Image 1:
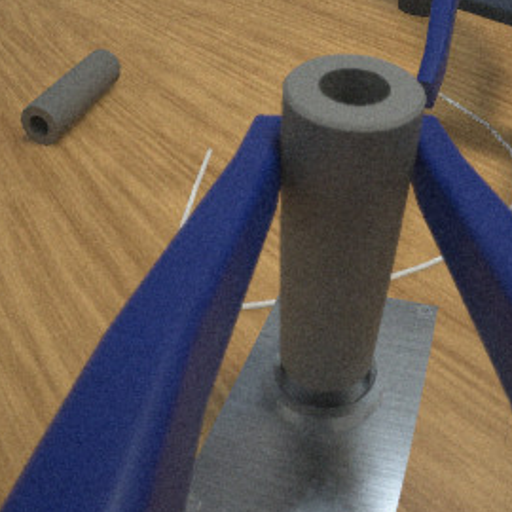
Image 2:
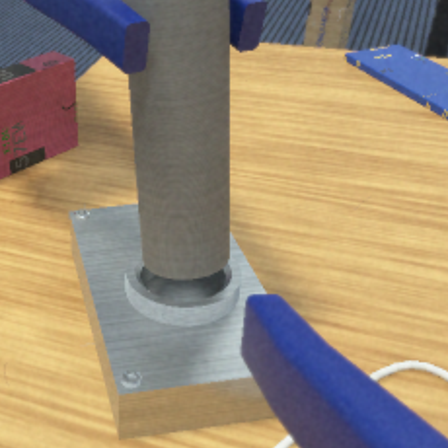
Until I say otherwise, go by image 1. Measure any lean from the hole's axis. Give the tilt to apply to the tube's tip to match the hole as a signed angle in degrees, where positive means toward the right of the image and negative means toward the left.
+2°
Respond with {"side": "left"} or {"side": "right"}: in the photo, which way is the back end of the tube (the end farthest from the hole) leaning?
{"side": "right"}
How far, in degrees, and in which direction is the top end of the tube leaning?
2° to the right
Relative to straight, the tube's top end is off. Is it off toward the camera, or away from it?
toward
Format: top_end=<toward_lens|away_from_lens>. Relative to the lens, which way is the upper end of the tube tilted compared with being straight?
top_end=toward_lens
